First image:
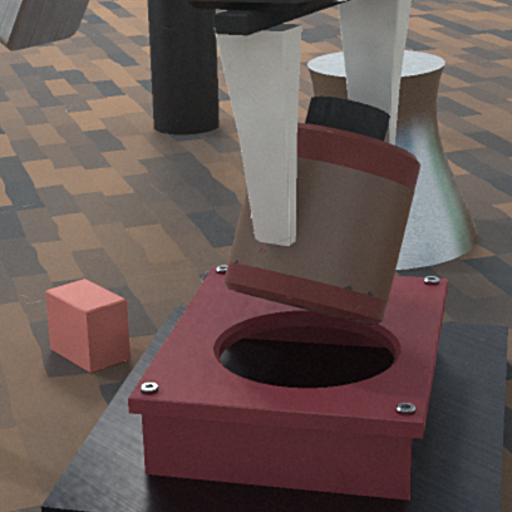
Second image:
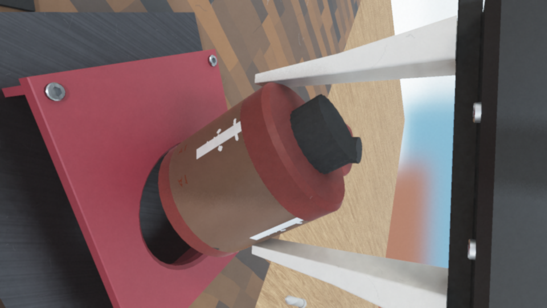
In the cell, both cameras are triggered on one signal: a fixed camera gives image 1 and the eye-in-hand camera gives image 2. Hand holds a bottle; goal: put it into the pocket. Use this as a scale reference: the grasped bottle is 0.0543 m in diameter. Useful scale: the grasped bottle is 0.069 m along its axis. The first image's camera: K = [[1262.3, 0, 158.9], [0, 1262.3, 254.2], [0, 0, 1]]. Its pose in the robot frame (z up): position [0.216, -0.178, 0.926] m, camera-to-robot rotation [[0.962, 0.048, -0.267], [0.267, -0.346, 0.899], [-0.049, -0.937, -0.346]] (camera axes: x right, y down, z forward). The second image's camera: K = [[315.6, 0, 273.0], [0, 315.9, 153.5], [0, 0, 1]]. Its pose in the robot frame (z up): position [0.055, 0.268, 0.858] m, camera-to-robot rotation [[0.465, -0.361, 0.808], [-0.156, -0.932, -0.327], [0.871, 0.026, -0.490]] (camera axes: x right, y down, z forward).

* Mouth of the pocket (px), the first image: (306, 346)
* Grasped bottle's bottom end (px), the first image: (301, 307)
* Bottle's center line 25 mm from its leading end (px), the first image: (319, 234)
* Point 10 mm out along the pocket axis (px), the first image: (306, 319)
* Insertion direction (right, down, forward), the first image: [0.05, 0.94, 0.35]
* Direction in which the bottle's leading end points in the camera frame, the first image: [-0.24, 0.97, -0.03]
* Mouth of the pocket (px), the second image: (193, 203)
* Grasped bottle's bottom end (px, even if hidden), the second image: (206, 198)
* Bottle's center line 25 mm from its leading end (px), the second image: (247, 176)
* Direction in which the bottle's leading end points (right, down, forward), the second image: [-0.79, 0.44, 0.43]
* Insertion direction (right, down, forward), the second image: [-0.87, -0.03, 0.49]
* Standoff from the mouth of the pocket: 12 mm
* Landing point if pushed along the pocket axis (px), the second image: (187, 196)
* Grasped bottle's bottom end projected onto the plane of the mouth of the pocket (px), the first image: (301, 339)
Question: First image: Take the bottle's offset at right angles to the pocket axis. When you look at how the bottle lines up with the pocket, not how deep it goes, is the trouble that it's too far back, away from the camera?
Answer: Yes
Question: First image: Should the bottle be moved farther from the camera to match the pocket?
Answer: No
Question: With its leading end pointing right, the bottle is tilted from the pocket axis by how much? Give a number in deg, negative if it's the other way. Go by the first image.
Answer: -14
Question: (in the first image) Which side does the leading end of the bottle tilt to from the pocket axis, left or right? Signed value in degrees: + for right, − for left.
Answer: -14
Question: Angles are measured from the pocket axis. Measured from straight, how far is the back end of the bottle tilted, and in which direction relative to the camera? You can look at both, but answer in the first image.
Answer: 24°, away from the camera
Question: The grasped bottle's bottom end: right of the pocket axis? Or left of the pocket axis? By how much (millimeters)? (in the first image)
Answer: 2 mm left
